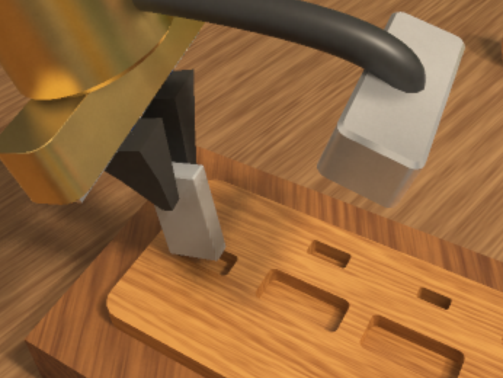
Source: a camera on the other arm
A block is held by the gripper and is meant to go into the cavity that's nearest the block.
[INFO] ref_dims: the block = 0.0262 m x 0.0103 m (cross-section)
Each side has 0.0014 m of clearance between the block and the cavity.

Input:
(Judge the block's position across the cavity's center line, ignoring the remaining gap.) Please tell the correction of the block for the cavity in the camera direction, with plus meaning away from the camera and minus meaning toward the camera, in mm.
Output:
+1.5 mm
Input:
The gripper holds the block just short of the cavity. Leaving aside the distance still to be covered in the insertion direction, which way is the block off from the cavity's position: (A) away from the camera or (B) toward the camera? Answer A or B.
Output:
B
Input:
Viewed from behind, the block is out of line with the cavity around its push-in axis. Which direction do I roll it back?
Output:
Clockwise
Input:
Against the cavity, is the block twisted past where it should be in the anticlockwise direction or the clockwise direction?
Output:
anticlockwise
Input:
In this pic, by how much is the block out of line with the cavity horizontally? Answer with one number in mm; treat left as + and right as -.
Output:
+4.0 mm
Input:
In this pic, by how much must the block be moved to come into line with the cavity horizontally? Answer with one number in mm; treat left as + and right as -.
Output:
-4.0 mm
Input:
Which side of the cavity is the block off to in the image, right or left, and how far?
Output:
Left, 4.0 mm
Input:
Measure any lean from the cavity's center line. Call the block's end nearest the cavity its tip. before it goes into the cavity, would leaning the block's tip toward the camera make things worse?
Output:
yes
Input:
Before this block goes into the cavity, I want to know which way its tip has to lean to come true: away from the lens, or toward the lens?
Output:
Away from the lens
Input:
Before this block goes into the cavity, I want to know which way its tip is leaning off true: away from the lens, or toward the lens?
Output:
Toward the lens
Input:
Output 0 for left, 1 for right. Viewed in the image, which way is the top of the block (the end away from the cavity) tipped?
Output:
0
